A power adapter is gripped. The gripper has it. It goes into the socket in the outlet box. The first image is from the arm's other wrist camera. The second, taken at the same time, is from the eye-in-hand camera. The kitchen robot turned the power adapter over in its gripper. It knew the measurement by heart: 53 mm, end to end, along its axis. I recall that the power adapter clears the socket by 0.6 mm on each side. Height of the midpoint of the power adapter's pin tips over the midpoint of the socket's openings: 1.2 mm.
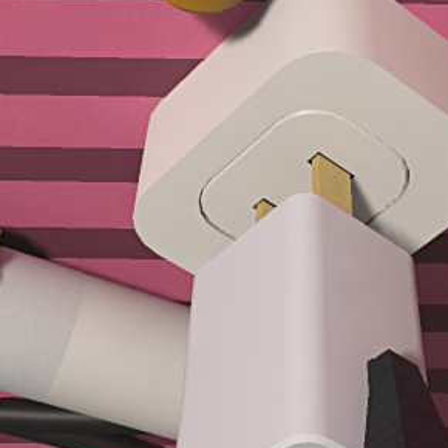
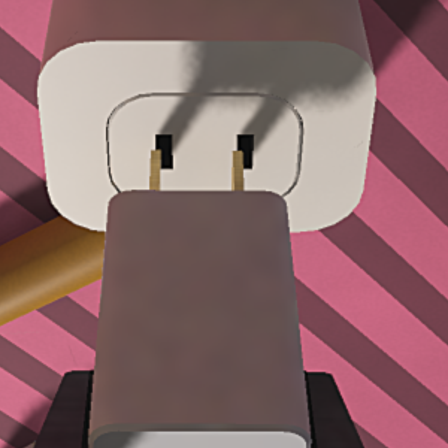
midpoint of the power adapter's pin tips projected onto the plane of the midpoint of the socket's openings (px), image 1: x=302, y=183
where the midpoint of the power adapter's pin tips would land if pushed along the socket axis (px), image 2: x=196, y=158
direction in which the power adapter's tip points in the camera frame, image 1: [0.00, -0.58, 0.81]

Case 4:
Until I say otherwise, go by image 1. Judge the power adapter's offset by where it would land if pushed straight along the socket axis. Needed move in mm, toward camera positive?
-1.8 mm

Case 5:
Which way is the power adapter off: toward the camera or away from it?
Toward the camera, 1.8 mm.
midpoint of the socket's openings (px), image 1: x=303, y=191

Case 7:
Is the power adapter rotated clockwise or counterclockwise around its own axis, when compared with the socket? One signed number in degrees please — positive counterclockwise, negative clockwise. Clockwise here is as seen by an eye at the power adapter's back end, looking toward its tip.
0
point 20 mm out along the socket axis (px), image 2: x=206, y=250
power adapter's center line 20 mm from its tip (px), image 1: x=302, y=291
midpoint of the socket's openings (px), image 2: x=204, y=152

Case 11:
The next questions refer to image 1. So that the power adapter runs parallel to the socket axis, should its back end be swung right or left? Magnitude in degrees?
0°
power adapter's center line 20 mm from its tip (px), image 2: x=197, y=263
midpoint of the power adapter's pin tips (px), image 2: x=196, y=163

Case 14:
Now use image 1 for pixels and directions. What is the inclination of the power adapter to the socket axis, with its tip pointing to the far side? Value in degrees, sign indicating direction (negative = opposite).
0
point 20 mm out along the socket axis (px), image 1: x=303, y=293
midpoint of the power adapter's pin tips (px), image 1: x=302, y=188

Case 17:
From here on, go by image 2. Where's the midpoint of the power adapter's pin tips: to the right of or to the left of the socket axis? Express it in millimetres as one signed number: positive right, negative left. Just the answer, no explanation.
-1.3

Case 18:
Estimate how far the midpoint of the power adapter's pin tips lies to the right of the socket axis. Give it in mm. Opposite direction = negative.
-1.3
